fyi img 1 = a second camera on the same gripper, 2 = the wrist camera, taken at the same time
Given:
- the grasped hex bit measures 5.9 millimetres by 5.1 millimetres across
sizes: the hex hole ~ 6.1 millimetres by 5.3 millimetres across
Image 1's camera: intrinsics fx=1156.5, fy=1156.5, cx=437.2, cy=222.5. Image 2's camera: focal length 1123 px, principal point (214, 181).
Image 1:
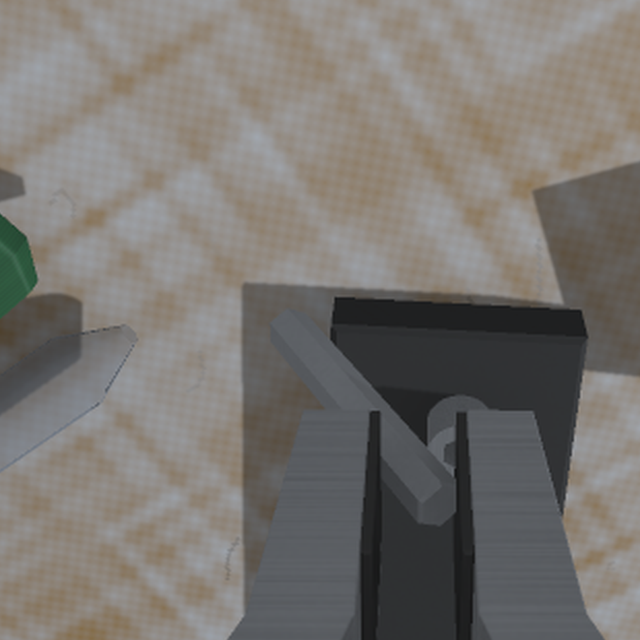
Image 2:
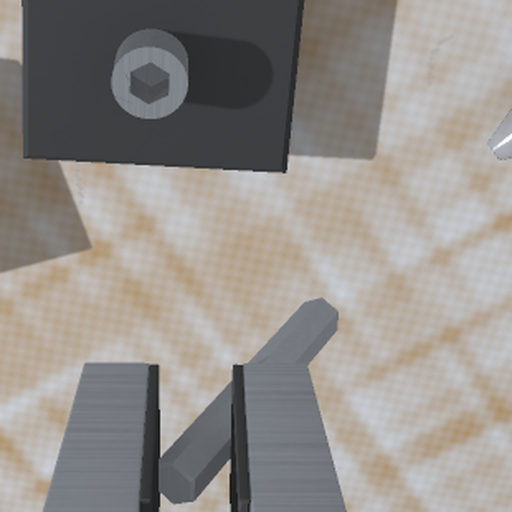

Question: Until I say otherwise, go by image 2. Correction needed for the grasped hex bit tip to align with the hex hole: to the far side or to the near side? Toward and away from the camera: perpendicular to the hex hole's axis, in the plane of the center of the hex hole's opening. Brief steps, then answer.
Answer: Image 2: tip at (321, 314), hex hole at (149, 83)
Image 1: tip at (287, 326), hex hole at (461, 454)
Let g be the gap along the axis, d the offset away from image 2's camera, and s the offset to the right in image 2
s ≈ 21.5 mm
In image 2 it looks 28.6 mm out along the axis: 0.35 g + 0.92 d - 0.19 s = 28.6
In image 1 it looks -17.5 mm out along the axis: 0.6 g - 0.8 d + 0.01 s = -17.5
Solving: g = 11.8 mm, d = 31.0 mm
Answer: near side
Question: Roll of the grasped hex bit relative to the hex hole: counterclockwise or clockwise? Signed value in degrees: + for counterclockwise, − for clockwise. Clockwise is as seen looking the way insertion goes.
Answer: 3
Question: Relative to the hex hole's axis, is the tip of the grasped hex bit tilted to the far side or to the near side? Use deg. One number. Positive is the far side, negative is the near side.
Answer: 3
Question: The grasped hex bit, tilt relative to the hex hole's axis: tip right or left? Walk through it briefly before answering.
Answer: Tip at (321, 314)
30 mm back along its center line: (219, 431)
If it were straight, that would be at (347, 455)
The difference has a component of 125.6 px left
At about 8.7 px/mm, that's 125.6 / 8.7 = 14.4 mm
Its tail end leans asin(14.4 / 30) = 29° that way, so its tip points right
Answer: right
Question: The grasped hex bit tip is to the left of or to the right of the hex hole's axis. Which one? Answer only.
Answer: right
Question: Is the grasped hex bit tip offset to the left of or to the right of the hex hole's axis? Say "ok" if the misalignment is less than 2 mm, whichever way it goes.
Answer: right
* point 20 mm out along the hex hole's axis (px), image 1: (465, 543)
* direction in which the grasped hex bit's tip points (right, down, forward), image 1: [-0.49, -0.39, 0.78]
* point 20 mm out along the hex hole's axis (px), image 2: (142, 141)
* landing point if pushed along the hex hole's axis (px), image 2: (314, 271)
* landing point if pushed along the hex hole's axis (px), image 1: (296, 283)
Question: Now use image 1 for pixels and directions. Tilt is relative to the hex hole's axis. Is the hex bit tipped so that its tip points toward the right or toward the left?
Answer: Its tip points toward the left.
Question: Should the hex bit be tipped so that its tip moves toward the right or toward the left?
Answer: Its tip should move toward the right.
